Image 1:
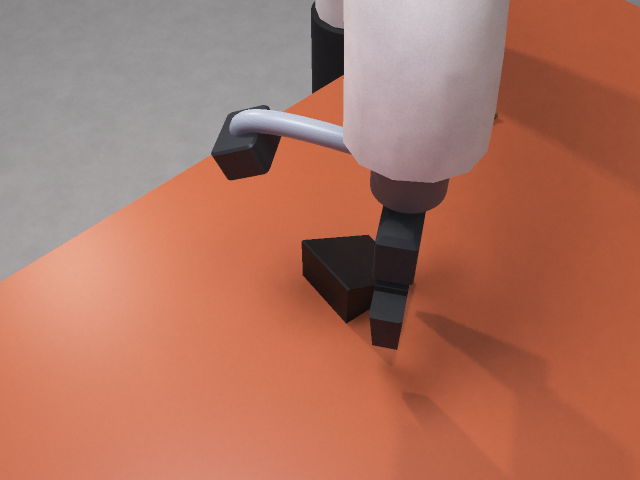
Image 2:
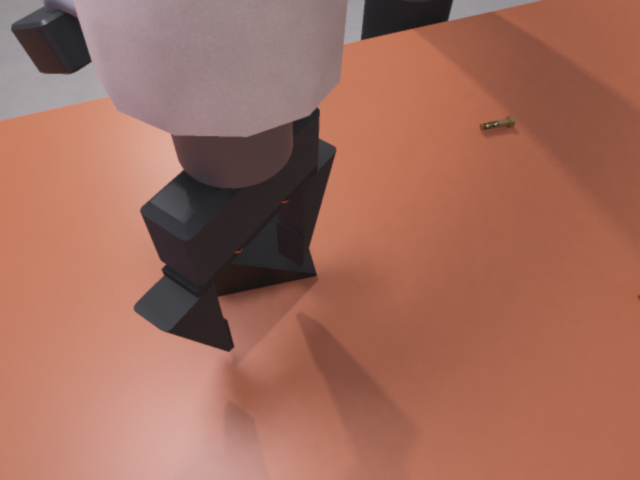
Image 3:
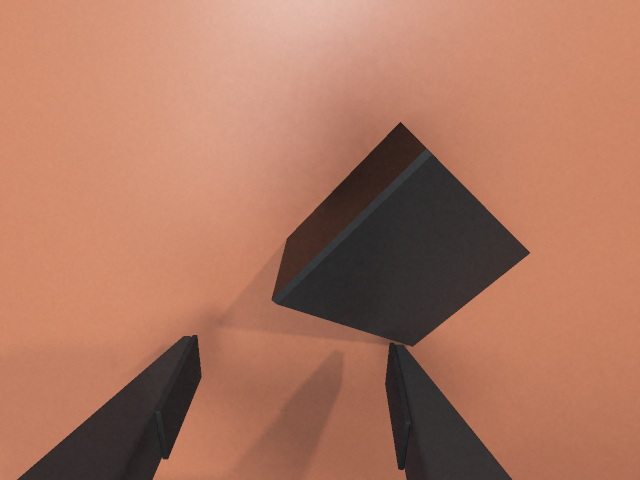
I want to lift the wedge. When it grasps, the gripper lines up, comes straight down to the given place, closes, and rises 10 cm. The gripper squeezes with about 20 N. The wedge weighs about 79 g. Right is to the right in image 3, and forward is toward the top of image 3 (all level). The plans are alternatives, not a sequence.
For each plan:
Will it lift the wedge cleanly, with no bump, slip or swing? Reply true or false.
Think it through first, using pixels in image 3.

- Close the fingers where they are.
Open fingertips: [199, 355] and [387, 363]
Their height above the table: 2.7 cm
Way in: clear.
Between the pads: nothing. They close 0.6 cm short of it.
Answer: false

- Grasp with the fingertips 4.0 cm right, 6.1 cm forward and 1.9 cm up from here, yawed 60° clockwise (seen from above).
Open fingertips: [391, 82] and [493, 307]
Their height above the table: 4.6 cm
Way in: clear.
Between the pads: nothing. They close 0.4 cm short of it.
Answer: false
